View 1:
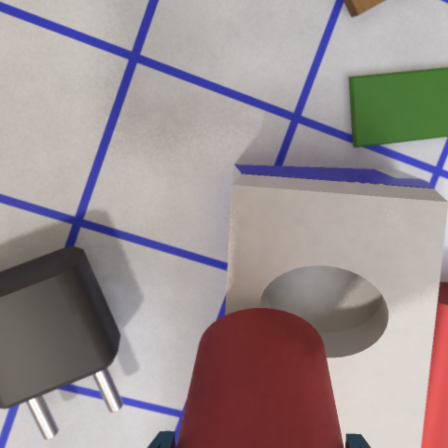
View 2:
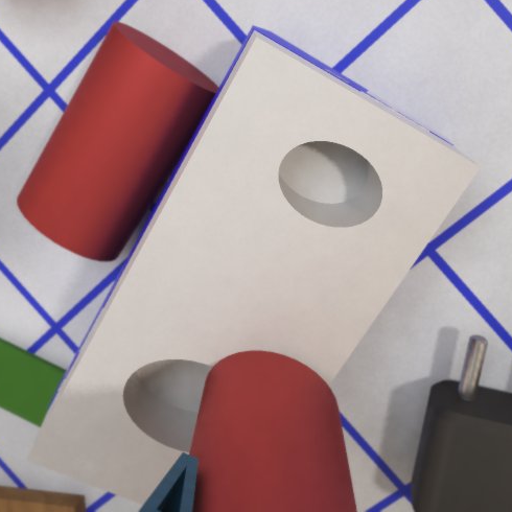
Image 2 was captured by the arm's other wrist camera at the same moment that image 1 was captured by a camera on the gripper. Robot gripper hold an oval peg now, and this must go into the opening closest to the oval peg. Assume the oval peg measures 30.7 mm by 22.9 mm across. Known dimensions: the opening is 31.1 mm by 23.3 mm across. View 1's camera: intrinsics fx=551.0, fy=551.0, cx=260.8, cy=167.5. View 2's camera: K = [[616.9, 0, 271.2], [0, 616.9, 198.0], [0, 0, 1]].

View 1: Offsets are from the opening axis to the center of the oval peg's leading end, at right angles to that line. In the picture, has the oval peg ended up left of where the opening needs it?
Yes
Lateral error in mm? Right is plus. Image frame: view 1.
-13.6 mm
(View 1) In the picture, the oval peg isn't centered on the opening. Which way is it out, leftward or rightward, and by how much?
Leftward, 13.6 mm
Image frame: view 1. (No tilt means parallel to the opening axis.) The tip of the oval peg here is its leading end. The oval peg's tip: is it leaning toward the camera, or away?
toward
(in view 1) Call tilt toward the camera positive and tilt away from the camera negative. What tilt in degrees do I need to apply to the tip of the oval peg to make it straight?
-4°
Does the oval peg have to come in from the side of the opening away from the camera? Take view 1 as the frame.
Yes
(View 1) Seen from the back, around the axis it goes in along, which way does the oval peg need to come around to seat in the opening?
Clockwise
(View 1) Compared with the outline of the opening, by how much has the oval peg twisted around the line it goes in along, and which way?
Anticlockwise, 3°.
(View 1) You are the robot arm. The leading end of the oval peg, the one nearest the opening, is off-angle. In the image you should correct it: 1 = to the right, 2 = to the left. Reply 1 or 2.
1
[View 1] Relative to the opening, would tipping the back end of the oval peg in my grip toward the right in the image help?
No
